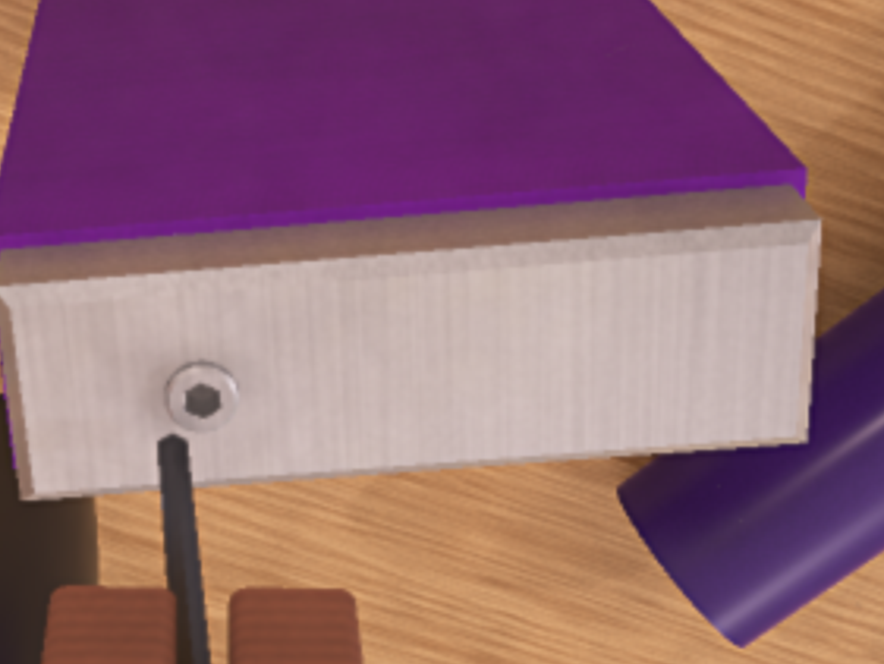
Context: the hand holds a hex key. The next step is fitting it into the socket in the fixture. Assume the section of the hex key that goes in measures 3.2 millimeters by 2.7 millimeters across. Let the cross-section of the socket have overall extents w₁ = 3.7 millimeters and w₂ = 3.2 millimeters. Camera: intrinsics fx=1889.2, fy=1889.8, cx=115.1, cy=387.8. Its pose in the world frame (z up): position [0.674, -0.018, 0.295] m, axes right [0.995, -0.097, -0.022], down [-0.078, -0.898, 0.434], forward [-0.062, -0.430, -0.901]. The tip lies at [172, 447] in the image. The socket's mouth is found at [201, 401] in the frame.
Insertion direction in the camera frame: [0.02, -0.43, 0.90]
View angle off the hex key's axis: 26°
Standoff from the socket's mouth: 1.7 mm
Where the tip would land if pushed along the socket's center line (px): [172, 439]
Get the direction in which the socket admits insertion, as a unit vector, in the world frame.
[0.00, 0.00, -1.00]
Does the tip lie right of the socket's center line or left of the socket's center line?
Left
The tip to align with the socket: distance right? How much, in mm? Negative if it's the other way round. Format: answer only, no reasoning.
2.8
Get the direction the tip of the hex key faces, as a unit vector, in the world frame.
[-0.04, -0.03, -1.00]
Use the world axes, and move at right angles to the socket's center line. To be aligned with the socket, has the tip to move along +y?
Yes
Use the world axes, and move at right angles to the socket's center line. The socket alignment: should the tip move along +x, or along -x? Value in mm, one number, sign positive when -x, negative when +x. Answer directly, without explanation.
-3.0
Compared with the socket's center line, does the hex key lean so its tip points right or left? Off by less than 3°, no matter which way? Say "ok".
ok
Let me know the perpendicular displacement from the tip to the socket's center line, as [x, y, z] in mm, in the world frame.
[3.0, 3.6, 0.0]
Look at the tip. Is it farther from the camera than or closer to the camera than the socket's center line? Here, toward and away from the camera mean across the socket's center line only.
Farther
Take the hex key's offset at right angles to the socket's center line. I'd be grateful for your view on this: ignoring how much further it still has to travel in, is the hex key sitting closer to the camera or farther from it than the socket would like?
farther
